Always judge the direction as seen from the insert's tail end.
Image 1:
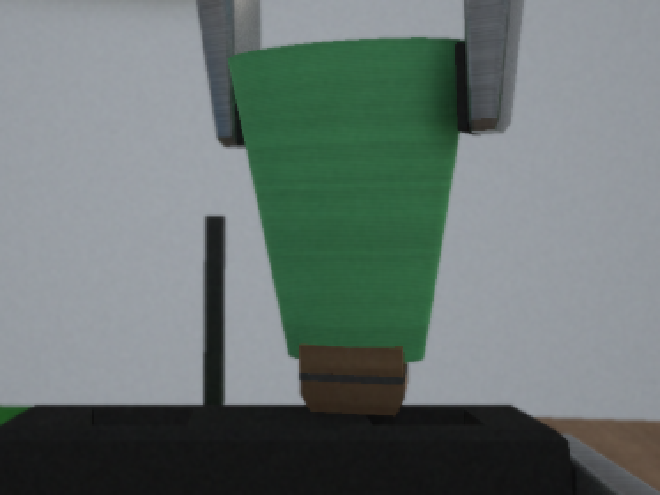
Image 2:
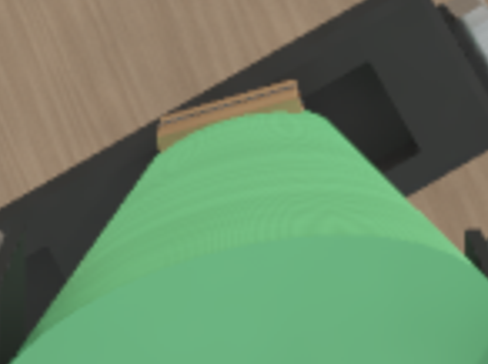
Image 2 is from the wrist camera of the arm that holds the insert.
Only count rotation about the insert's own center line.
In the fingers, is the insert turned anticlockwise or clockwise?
anticlockwise
